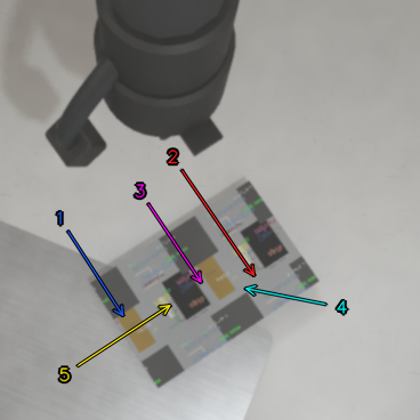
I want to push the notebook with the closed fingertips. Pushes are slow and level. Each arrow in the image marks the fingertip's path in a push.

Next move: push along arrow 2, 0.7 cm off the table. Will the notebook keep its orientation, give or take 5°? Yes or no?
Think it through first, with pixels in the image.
The push goes from (181, 170) to (253, 275).
In the image, it goes mostly down.
The center of mass is at (204, 283).
The push's line passes right of the center of mass.
Pushing down, right of the center of mass, turns it clockwise.
Answer: No
